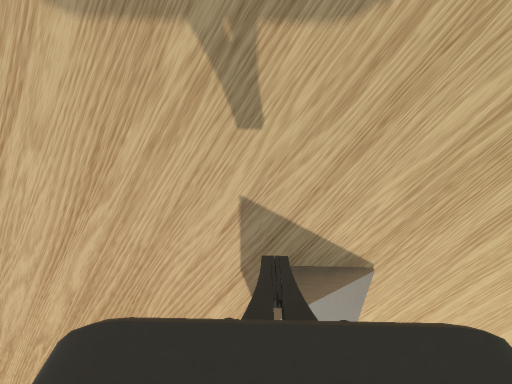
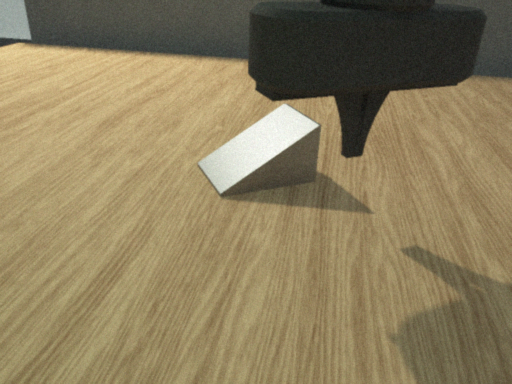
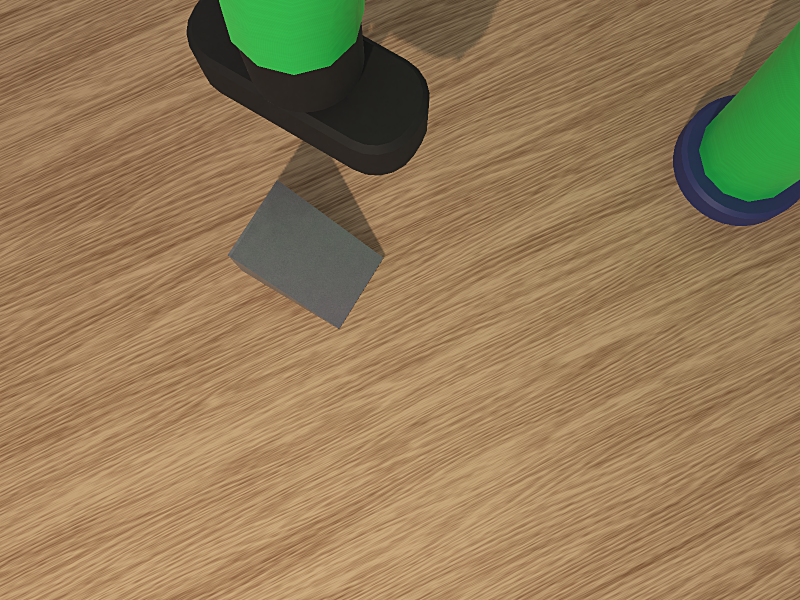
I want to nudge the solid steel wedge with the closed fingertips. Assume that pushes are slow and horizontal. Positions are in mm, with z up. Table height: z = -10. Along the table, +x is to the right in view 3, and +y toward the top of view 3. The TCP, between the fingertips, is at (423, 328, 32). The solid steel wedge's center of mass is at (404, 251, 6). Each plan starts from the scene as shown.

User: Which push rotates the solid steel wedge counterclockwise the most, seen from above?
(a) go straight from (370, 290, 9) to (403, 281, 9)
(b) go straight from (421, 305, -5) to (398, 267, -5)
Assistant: (b)

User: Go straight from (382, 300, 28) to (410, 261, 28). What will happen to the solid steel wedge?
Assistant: It slides, and turns clockwise by about 25° (seen from above).

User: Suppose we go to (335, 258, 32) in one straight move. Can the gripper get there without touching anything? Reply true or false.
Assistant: true

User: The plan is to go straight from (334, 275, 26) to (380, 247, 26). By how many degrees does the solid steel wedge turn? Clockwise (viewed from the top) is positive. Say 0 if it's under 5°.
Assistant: -11

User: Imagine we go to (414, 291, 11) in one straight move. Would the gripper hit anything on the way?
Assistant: No

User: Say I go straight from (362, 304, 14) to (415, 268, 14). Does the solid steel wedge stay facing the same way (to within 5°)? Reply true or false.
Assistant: false
